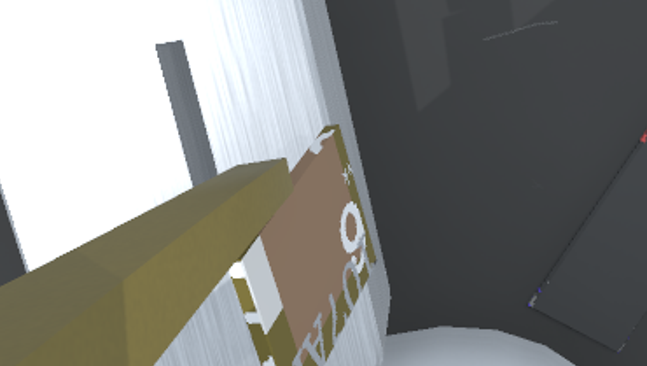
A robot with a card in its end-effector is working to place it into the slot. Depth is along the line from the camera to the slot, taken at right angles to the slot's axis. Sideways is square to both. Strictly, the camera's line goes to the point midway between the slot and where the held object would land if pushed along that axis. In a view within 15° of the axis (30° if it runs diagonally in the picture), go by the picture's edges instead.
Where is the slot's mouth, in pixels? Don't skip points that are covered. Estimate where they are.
(190, 123)
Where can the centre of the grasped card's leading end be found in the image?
(352, 194)
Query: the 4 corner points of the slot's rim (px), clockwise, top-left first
(154, 44), (182, 39), (224, 199), (197, 204)
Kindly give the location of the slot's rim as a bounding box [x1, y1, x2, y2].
[154, 39, 224, 204]
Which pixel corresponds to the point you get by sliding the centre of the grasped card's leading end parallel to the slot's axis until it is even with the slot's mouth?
(357, 174)
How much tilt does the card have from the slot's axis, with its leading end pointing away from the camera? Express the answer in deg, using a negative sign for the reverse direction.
-15
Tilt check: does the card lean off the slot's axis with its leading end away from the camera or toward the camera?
Toward
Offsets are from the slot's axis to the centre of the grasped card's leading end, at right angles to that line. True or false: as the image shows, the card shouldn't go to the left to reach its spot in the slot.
False
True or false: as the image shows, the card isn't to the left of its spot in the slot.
True
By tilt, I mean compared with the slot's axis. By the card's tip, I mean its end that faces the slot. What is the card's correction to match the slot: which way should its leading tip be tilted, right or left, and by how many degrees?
Left, 8 degrees
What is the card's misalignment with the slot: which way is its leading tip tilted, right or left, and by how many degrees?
Right, 8 degrees
